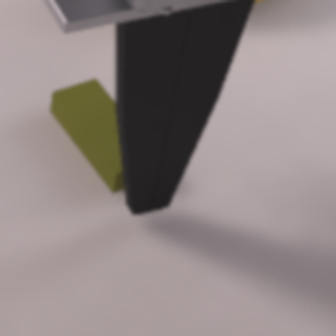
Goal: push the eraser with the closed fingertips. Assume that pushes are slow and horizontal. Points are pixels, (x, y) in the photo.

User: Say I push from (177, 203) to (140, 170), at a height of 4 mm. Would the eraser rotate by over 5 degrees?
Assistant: No.
